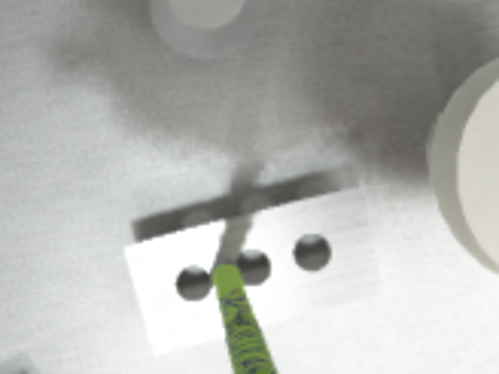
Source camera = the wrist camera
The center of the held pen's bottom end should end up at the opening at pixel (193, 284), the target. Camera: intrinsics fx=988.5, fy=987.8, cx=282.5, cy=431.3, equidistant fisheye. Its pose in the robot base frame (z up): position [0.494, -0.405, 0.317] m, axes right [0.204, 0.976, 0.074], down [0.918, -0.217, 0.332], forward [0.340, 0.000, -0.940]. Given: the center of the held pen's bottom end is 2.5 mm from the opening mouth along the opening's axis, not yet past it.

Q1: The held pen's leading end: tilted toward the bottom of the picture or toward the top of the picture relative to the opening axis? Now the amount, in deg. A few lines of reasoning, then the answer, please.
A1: Leading end at (223,269)
50 mm back along its center line: (234,306)
If it were straight, that would be at (227,304)
The difference has a component of 2.0 px toward the bottom of the picture
At about 3.92 px/mm, that's 2.0 / 3.92 = 0.5 mm
Its tail end leans asin(0.5 / 50) = 1° that way, so its leading end points toward the top of the picture
=> up, 1°

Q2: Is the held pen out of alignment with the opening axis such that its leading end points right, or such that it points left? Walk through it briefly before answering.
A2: Leading end at (223,269)
50 mm back along its center line: (234,306)
If it were straight, that would be at (227,304)
The difference has a component of 7.8 px right
At about 4.02 px/mm, that's 7.8 / 4.02 = 1.9 mm
Its tail end leans asin(1.9 / 50) = 2° that way, so its leading end points left
=> left

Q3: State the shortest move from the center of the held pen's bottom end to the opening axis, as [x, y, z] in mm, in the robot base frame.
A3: [2.7, -9.9, 0.0]

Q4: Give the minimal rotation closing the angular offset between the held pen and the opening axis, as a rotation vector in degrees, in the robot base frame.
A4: [2, -1, 0]

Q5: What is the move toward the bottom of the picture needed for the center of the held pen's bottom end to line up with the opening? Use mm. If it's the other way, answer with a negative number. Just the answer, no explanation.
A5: 4.7

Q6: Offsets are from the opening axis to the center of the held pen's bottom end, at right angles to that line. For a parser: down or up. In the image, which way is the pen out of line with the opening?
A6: up

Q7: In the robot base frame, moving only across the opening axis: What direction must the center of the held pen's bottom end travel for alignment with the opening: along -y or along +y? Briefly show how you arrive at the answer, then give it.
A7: Move right ≈ -9.1 mm, along [0.20, 0.98, 0.00]
Move toward the bottom of the picture ≈ 4.7 mm, along [0.98, -0.20, 0.00]
y: -9.1 × 0.98 + 4.7 × -0.2 = -9.9 mm
=> -y

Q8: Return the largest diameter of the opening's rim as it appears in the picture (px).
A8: 35 px

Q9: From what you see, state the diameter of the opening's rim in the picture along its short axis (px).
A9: 34 px

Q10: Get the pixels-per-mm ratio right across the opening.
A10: 3.3

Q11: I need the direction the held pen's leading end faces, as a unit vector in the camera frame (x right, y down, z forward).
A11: [-0.11, -0.34, 0.93]

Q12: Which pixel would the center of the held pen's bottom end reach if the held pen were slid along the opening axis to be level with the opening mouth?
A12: (223,268)
